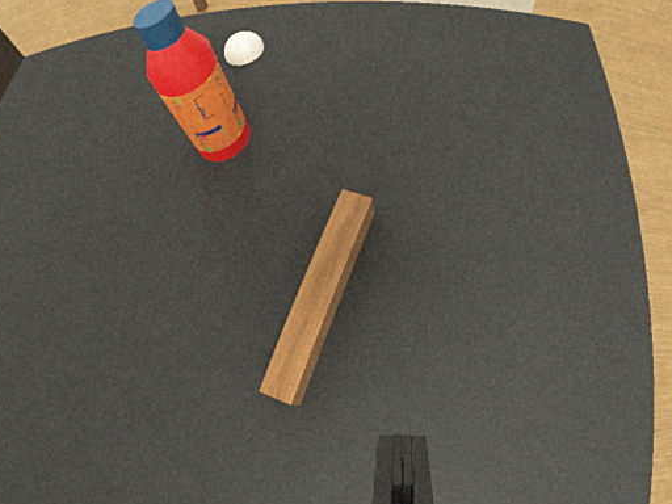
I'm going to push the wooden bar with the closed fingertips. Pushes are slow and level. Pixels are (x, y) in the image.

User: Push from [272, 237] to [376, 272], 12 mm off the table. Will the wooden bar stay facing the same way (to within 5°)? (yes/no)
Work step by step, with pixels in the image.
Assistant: In the image, it goes mostly right.
The center of mass is at [320, 295].
The push's line passes above the center of mass.
Pushing right, above the center of mass, turns it clockwise.
Answer: no
